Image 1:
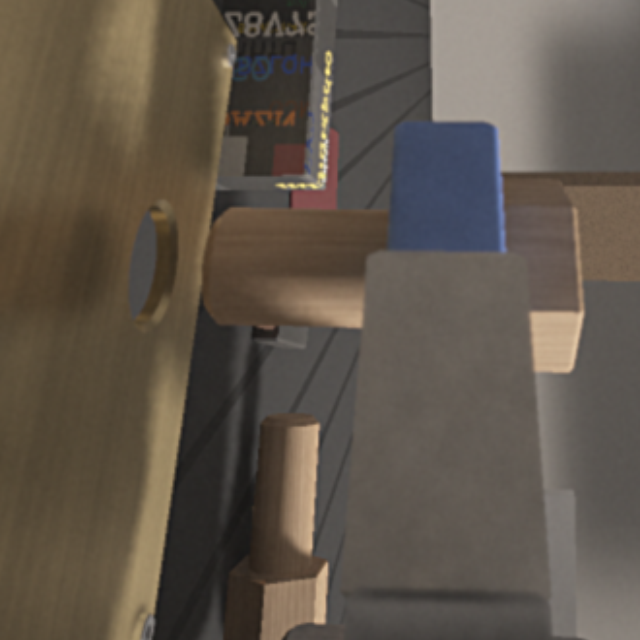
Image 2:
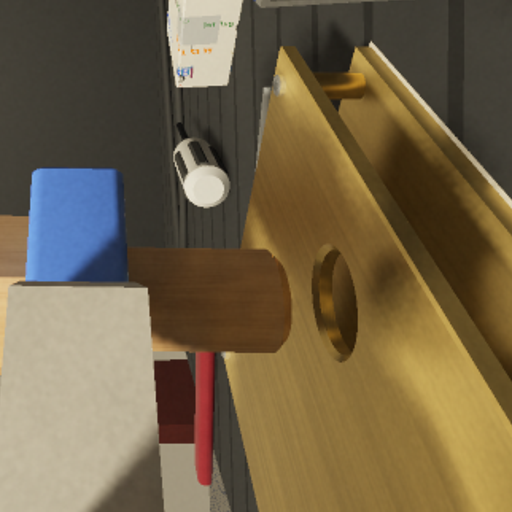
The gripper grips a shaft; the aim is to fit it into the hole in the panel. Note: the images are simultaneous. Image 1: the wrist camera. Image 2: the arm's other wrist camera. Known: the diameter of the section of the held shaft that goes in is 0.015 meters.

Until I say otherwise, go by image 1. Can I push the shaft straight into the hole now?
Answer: Yes. It's lined up and straight, so push it straight in.

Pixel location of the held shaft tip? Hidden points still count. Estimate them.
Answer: x=215, y=264

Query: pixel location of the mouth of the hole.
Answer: x=155, y=264

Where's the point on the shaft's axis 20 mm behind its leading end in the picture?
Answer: x=364, y=267

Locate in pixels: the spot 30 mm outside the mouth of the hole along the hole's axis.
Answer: x=378, y=268

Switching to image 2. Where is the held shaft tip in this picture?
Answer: x=278, y=300

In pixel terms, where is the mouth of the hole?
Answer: x=332, y=301

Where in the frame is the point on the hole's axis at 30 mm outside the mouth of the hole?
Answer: x=133, y=298

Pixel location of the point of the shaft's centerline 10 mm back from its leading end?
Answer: x=212, y=299

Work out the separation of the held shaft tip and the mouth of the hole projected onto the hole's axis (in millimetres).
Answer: 8.1

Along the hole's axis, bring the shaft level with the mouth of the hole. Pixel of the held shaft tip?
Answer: x=332, y=300

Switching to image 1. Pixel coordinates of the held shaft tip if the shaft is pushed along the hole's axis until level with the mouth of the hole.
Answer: x=155, y=263
